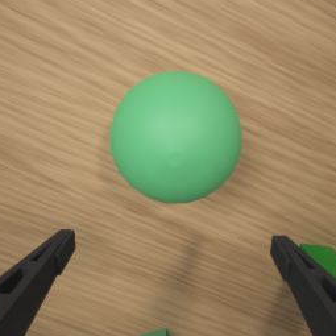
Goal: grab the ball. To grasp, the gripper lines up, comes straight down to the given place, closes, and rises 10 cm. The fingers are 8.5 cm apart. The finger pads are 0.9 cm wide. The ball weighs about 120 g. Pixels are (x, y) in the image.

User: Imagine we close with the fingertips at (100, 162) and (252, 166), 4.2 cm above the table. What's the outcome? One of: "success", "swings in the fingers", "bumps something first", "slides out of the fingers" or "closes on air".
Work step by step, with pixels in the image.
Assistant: Way in: clear.
The fingers overlap it by 3.0 cm from their tips.
Width at the pads: 6.7 cm
Once gripped, the pads press on it about 20° from head-on.
Weight: about 120 g
Center of mass: (175, 136), 1.5 cm horizontally from the middle of where it's gripped
The pads can hold that.
Answer: success
